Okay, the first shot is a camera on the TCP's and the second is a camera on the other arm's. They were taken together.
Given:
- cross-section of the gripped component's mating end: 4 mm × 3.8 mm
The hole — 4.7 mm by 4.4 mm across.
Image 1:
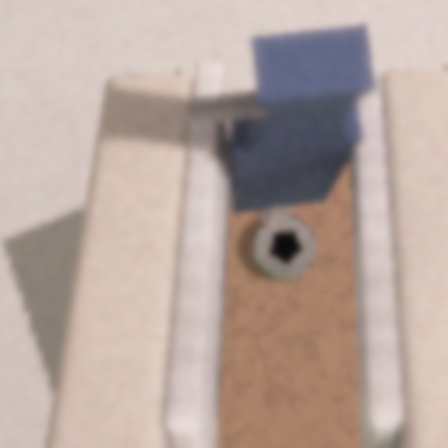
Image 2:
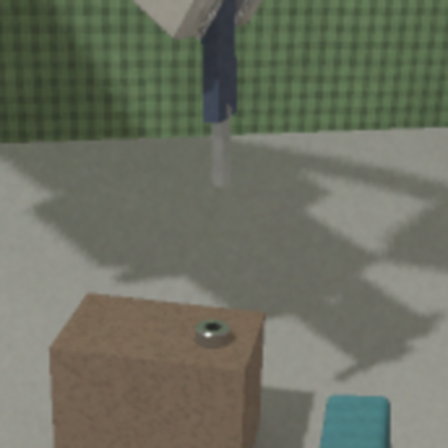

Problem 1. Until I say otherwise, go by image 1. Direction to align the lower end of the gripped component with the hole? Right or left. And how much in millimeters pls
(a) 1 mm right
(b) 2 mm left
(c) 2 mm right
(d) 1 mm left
c
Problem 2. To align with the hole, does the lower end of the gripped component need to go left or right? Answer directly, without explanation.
Right
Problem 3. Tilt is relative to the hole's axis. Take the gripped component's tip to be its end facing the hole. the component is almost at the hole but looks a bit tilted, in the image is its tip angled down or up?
its tip is angled up.
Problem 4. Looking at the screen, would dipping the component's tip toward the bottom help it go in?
Yes
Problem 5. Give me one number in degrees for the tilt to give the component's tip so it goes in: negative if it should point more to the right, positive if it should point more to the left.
-2°
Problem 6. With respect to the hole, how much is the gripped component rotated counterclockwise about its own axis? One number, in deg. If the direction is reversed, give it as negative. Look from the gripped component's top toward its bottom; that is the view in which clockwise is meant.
-16
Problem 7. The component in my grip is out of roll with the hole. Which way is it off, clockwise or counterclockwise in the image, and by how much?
Clockwise, by 16°.
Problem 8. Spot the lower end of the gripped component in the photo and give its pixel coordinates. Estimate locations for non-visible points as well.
(271, 207)
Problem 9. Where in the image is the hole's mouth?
(285, 246)
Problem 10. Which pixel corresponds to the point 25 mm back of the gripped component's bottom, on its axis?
(281, 172)
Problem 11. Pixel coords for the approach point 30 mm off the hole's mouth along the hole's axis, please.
(286, 214)
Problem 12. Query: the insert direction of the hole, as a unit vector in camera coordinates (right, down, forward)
[-0.05, 0.35, 0.93]
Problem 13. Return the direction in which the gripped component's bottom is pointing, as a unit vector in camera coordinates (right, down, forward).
[-0.09, 0.33, 0.94]
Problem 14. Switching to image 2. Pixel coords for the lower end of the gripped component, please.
(221, 183)
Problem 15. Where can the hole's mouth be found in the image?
(212, 326)
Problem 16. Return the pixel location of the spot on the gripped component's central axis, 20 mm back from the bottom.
(219, 93)
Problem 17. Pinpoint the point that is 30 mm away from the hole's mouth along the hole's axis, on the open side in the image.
(216, 205)
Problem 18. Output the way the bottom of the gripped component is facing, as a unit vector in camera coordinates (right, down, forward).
[-0.01, 0.86, 0.51]
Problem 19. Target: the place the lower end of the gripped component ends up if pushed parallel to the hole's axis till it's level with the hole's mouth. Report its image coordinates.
(217, 324)
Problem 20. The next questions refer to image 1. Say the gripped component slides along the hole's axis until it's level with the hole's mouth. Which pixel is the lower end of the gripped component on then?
(273, 245)
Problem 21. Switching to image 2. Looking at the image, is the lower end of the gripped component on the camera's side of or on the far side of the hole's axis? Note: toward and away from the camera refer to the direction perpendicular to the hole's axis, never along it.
Far side
